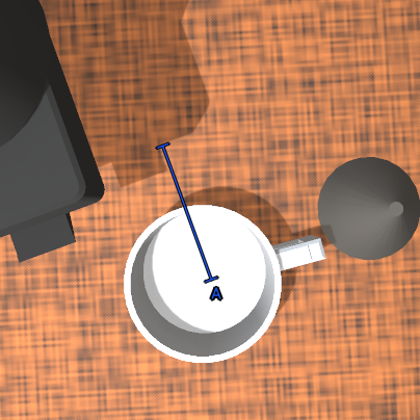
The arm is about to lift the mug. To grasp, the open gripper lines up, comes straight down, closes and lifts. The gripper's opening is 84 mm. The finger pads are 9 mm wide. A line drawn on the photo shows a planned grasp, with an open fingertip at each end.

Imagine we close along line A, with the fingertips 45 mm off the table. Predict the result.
It's held firmly, and lifts cleanly.
